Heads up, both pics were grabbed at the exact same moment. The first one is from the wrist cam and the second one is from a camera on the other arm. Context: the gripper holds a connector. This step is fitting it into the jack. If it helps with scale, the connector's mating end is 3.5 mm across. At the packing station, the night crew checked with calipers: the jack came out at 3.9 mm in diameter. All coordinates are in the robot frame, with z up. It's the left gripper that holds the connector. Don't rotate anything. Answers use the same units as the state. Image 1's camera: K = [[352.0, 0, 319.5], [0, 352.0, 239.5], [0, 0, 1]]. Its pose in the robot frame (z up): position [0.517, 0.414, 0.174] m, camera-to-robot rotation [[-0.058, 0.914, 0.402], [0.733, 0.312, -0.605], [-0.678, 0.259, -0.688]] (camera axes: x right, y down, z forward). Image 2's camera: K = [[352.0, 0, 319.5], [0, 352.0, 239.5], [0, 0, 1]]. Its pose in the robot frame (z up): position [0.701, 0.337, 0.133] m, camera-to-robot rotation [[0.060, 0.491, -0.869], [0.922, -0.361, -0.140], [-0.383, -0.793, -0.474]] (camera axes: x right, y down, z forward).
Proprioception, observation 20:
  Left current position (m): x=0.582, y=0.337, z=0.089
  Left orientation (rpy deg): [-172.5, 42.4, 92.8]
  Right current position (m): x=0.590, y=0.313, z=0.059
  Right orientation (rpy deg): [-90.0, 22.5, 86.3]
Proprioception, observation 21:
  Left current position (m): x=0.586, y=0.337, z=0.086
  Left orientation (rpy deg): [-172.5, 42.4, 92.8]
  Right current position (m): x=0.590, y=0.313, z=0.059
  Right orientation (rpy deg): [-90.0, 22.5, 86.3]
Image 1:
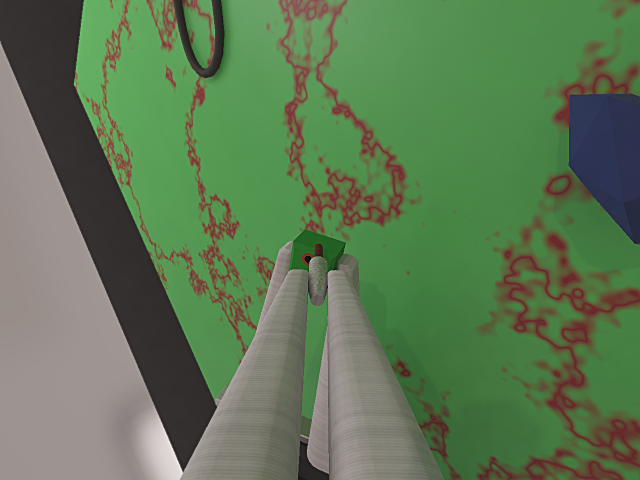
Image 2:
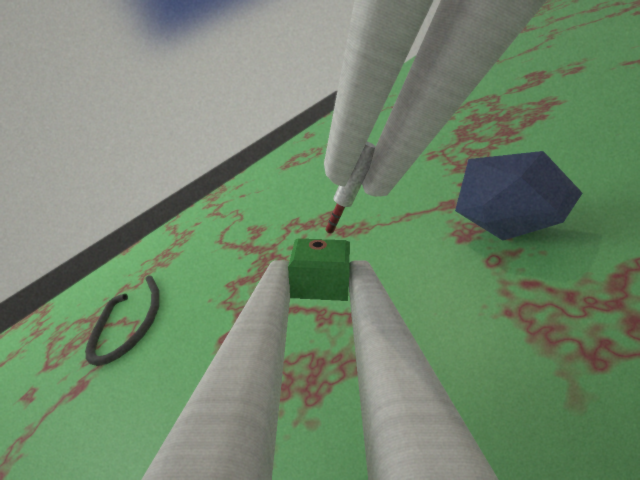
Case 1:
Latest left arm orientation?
[-172.5, 42.4, 92.8]
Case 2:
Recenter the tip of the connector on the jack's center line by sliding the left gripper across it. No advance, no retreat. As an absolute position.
x=0.594, y=0.332, z=0.087
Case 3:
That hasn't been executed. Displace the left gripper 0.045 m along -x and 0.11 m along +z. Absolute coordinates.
x=0.541, y=0.337, z=0.196
